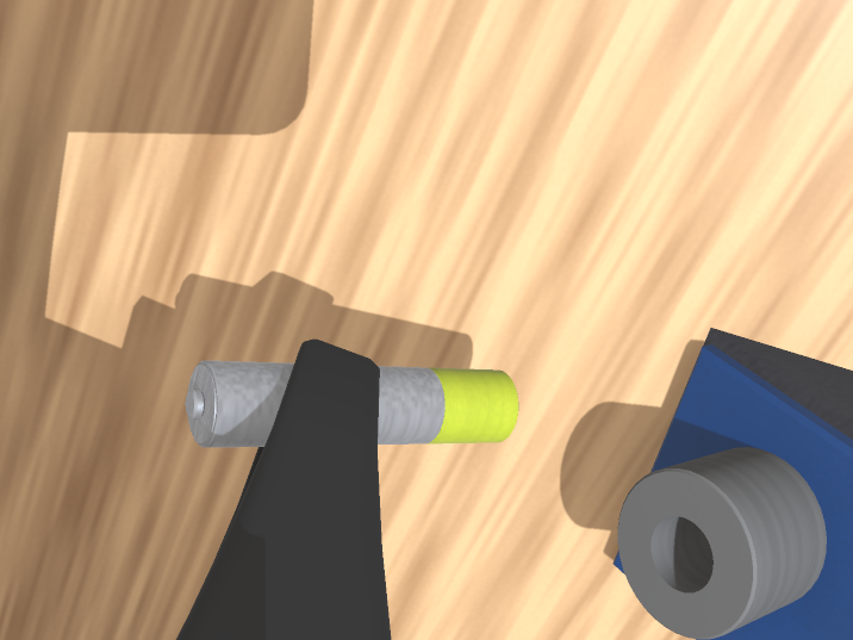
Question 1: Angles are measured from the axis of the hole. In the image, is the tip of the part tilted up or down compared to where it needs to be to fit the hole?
down
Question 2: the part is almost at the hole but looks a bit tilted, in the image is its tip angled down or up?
its tip is angled down.
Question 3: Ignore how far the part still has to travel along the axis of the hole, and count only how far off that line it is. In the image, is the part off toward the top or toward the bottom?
Top
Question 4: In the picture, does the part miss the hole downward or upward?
It misses upward in the picture.
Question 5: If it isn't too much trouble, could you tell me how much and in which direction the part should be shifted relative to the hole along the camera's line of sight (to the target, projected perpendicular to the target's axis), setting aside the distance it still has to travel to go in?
15 mm toward the camera
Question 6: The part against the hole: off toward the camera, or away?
away
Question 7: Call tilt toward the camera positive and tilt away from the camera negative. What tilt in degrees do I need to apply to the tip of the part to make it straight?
-3°
